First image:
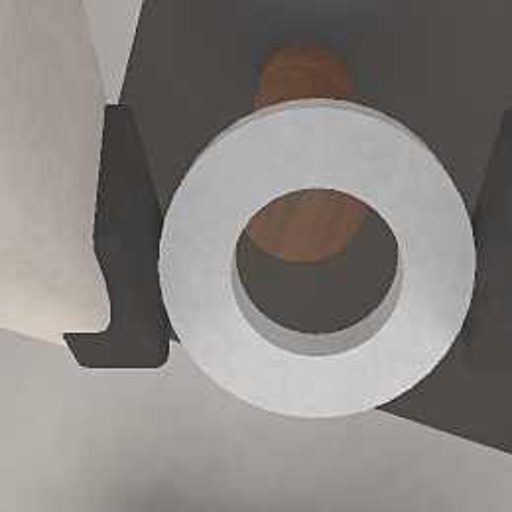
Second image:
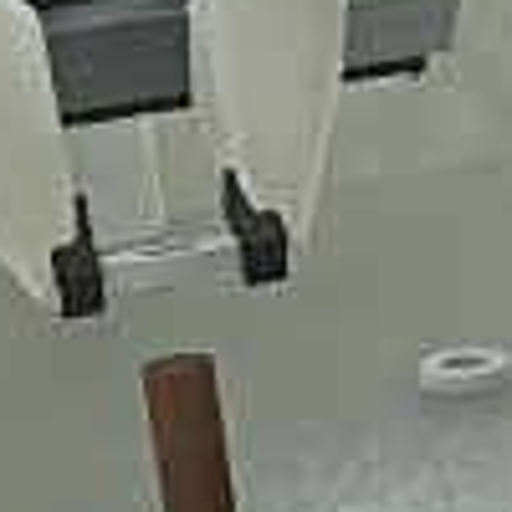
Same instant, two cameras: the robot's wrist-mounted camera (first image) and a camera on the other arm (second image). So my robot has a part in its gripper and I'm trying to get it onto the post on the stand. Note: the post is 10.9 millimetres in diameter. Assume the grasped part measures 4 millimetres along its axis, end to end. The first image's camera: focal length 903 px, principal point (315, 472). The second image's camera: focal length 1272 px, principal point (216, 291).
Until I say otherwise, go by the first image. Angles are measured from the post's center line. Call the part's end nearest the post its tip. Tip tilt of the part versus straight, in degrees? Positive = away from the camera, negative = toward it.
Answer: +4.8°
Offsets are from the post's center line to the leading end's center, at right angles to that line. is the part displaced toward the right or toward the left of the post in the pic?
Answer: toward the right
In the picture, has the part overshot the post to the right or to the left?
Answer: It has overshot to the right.
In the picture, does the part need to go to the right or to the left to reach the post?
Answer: It needs to go to the left.
